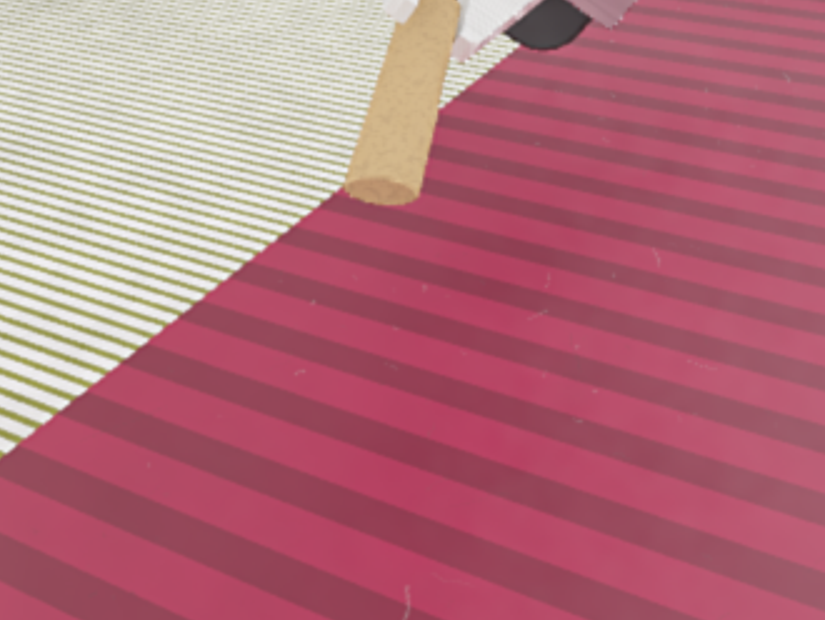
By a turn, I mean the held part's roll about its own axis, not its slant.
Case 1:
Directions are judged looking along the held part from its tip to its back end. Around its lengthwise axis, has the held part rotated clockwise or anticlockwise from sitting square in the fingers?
anticlockwise
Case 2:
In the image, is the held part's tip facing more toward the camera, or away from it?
toward
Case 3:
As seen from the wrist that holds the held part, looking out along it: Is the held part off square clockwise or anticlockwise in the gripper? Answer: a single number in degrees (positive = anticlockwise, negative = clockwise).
-30
